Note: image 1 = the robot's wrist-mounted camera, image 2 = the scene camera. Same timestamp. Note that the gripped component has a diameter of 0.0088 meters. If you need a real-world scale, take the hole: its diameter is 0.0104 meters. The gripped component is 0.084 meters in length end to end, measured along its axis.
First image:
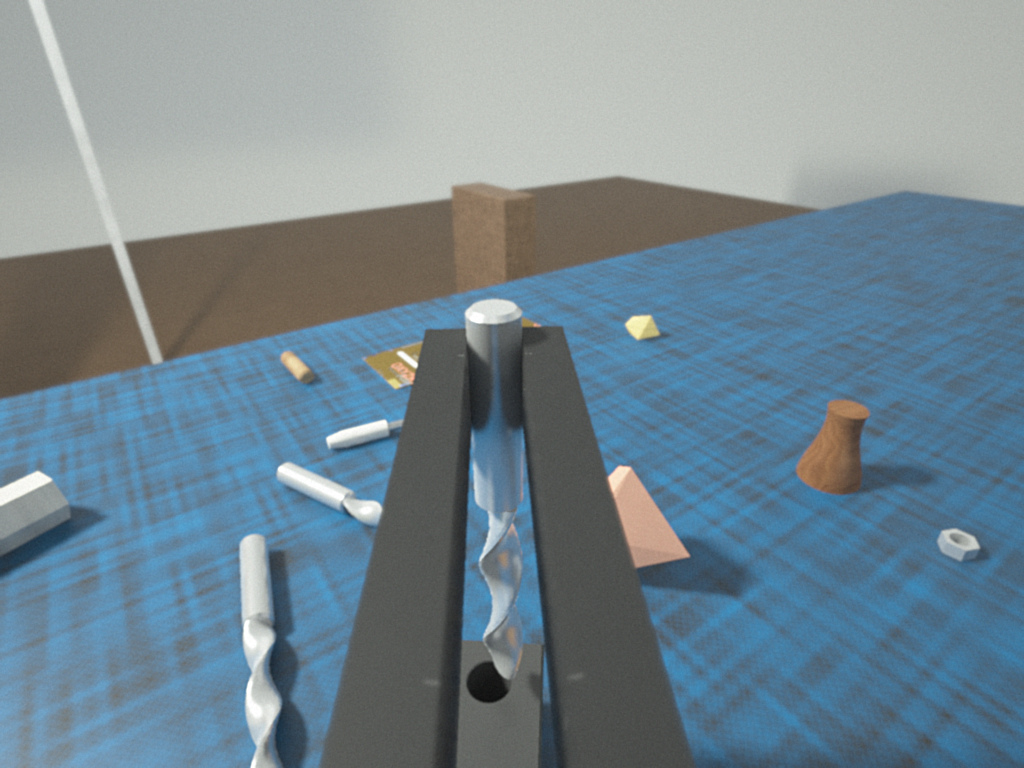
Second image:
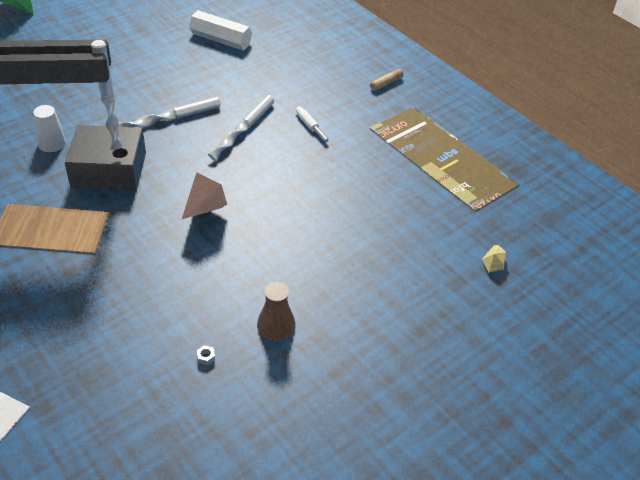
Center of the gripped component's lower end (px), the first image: [503, 663]
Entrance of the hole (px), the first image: [489, 680]
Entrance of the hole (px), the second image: [120, 153]
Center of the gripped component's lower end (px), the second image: [116, 147]
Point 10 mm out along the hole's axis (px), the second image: [118, 142]
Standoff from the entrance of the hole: 8 mm
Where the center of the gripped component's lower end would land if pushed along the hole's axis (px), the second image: [117, 156]
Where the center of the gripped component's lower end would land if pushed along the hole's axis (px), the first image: [504, 685]
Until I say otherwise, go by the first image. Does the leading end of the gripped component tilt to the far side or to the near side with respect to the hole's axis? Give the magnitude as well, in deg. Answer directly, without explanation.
0°
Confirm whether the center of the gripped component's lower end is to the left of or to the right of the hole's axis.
Right
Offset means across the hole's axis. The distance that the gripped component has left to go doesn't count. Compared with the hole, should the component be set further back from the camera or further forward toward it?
Further back
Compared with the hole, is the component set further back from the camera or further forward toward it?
Further forward
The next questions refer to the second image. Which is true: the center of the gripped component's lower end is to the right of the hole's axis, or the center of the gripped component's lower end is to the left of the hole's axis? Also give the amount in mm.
2 mm left
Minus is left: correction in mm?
2 mm
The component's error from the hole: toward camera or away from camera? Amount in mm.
Toward camera, 3 mm.
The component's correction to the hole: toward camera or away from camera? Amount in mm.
Away from camera, 3 mm.
